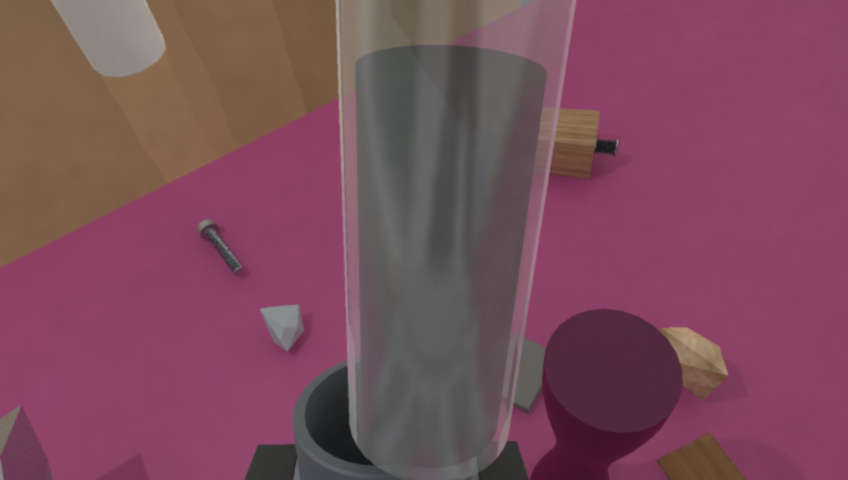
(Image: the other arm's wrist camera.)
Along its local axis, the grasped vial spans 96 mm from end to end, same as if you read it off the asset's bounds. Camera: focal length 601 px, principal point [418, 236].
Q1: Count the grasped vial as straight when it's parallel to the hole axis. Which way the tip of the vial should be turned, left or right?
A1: It should be turned to the right.

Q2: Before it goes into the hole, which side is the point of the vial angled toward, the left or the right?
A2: It's angled toward the left.

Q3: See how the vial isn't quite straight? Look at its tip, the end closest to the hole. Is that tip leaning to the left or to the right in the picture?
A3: Left

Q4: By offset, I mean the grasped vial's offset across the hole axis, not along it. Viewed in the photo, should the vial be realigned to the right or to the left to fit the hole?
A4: Left

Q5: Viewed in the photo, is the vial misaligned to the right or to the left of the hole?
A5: Right

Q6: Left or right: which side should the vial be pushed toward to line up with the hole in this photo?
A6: left

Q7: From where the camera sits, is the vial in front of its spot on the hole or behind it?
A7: in front

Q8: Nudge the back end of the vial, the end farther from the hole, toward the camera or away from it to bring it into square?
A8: Away from it

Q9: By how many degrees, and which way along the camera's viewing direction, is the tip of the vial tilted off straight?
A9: 4° away from the camera
